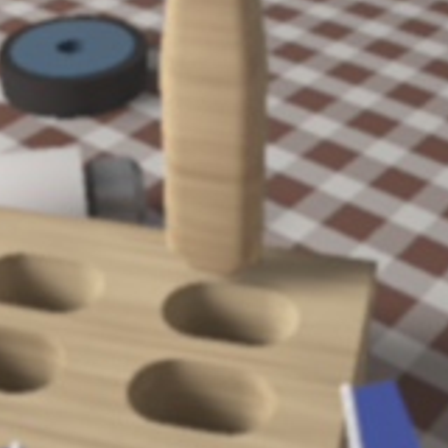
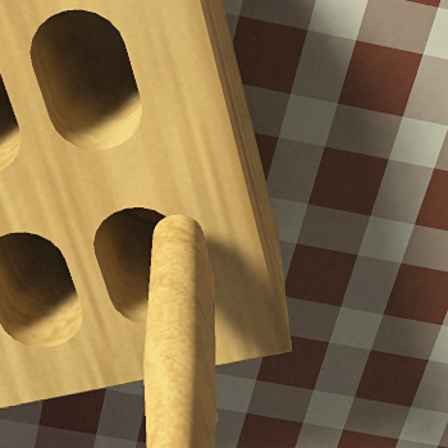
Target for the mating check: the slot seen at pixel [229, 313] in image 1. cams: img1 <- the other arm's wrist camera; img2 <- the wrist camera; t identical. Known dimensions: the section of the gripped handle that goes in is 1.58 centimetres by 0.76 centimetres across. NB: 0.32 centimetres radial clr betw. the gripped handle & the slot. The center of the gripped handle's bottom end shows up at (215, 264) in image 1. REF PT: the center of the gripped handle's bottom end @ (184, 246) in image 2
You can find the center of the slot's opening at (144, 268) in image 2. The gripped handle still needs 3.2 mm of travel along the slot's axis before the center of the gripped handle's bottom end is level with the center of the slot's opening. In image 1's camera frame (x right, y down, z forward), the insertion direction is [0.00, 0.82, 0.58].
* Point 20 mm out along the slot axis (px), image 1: (230, 211)
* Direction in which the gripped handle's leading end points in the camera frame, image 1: [0.00, 0.82, 0.58]
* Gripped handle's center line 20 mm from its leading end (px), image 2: (182, 318)
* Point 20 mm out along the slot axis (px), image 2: (138, 339)
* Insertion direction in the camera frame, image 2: [-0.01, -0.49, 0.87]
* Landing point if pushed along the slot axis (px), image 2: (184, 236)
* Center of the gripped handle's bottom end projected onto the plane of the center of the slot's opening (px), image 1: (215, 279)
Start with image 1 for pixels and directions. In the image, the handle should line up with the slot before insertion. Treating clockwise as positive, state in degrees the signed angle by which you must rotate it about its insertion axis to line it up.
-2°
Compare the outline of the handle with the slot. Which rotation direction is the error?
Clockwise
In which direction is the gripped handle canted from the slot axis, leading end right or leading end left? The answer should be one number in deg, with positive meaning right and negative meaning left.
0
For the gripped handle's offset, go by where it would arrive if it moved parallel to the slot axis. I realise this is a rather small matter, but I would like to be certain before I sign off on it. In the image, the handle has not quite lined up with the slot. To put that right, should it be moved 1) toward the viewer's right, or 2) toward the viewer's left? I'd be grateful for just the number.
1
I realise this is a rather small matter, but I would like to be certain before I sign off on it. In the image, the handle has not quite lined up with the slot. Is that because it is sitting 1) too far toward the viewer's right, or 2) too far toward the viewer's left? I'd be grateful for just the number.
2
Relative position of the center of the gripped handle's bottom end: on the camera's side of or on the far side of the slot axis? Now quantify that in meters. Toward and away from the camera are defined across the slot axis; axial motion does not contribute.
0.0084 m to the far side
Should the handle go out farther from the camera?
No
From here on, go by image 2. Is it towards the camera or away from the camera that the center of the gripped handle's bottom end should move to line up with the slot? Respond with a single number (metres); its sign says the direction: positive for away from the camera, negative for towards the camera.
+0.0062
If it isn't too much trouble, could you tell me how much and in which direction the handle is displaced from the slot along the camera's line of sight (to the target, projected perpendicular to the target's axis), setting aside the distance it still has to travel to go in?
6.2 mm toward the camera
